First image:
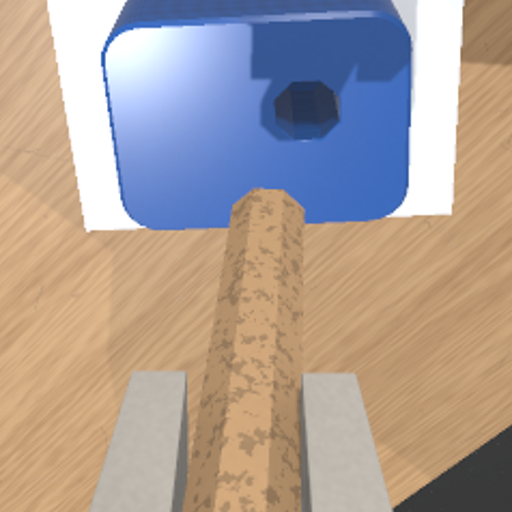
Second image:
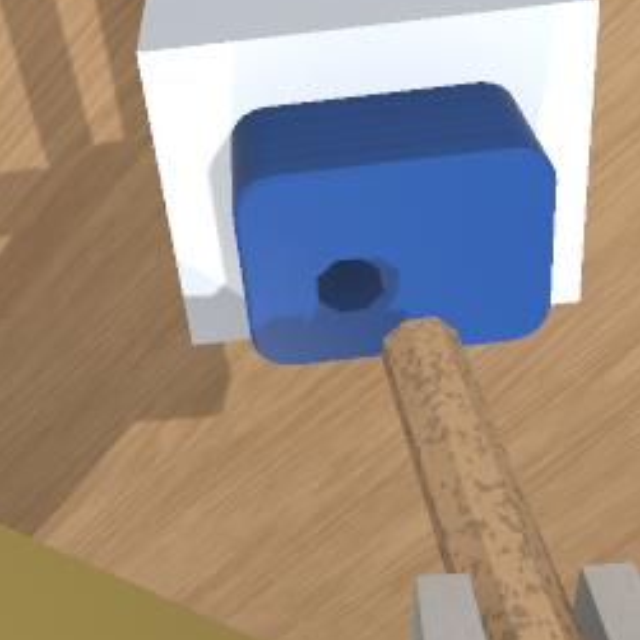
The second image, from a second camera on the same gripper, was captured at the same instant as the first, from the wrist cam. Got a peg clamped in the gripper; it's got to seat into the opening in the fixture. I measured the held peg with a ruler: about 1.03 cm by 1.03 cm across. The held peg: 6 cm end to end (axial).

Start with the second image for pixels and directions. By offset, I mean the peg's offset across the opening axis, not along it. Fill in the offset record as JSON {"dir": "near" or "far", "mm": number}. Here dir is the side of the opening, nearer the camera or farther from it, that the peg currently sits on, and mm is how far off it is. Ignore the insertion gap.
{"dir": "near", "mm": 6}
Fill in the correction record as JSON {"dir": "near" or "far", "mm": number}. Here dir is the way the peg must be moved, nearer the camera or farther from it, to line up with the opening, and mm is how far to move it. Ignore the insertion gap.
{"dir": "far", "mm": 6}
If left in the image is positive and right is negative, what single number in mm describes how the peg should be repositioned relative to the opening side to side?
+8 mm
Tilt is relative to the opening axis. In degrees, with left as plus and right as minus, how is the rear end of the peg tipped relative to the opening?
-4°
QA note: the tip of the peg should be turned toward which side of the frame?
Right
